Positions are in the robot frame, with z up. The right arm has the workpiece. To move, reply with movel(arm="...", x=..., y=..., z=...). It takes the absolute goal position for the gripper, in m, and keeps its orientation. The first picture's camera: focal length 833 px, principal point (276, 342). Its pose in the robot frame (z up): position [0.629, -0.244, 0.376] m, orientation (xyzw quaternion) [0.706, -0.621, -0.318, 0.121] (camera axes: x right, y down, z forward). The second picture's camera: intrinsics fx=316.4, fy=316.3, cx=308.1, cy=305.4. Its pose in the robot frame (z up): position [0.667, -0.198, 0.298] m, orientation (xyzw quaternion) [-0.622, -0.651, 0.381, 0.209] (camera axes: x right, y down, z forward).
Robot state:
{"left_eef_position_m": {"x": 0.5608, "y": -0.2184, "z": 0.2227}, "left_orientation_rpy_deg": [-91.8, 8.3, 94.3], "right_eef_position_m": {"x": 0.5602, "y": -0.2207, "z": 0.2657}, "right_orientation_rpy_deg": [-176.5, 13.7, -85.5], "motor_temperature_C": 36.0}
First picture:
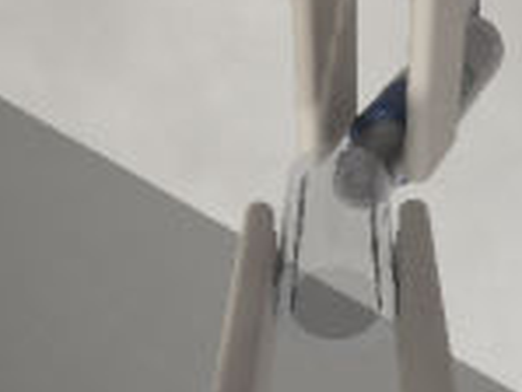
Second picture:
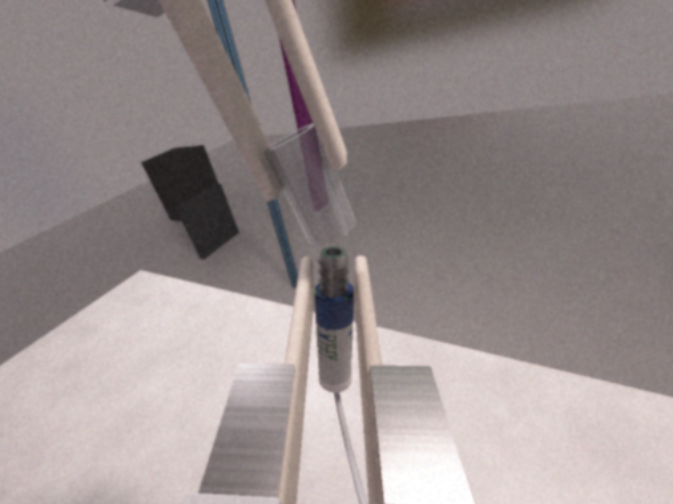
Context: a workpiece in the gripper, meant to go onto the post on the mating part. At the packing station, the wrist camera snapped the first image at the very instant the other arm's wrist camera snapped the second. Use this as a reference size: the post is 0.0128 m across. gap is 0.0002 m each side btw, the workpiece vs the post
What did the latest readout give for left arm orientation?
[-91.8, 8.3, 94.3]
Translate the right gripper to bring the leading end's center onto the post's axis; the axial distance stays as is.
movel(arm="right", x=0.5559, y=-0.2206, z=0.2655)
